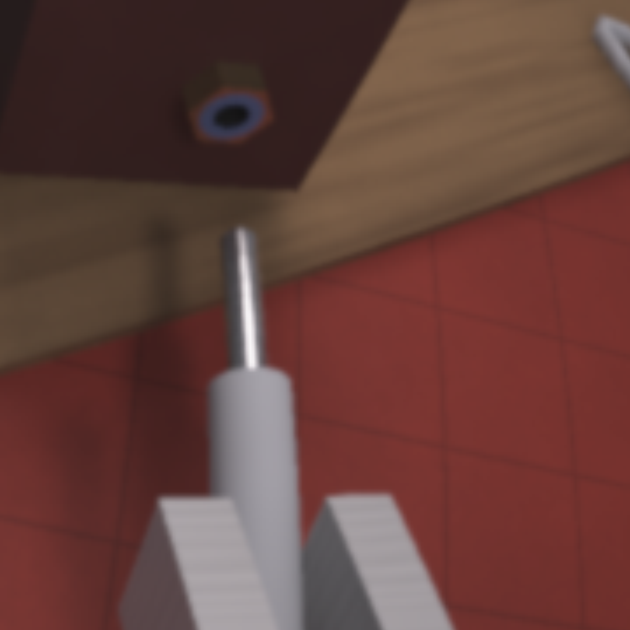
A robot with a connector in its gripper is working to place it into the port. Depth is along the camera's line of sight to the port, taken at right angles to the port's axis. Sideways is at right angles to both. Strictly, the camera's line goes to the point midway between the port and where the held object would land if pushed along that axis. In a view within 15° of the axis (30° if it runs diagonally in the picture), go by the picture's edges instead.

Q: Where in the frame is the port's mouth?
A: (231, 116)
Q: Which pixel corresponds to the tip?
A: (237, 235)
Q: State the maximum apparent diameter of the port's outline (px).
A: 38 px
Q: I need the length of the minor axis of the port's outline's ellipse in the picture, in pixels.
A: 24 px
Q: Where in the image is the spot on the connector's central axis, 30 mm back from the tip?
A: (254, 503)
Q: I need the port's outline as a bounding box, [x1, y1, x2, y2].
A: [213, 103, 250, 128]
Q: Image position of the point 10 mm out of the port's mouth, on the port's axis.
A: (249, 189)
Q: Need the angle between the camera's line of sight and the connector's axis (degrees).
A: 54.9 deg
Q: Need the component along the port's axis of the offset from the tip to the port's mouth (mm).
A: 14.5 mm
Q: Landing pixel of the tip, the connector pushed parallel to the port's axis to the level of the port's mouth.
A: (212, 127)
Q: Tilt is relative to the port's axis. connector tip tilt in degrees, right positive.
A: 5.8
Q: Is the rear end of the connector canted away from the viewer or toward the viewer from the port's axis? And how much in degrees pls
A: Toward, 3.0 deg
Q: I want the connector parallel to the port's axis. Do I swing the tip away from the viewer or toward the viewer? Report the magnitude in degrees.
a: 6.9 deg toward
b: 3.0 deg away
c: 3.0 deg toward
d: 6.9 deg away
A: c
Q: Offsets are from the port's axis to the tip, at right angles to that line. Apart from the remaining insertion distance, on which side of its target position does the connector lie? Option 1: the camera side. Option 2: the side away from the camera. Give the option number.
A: 2
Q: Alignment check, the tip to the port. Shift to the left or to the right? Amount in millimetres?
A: Right, 2.4 mm
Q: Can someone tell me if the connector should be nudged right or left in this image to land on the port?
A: It should be nudged right.
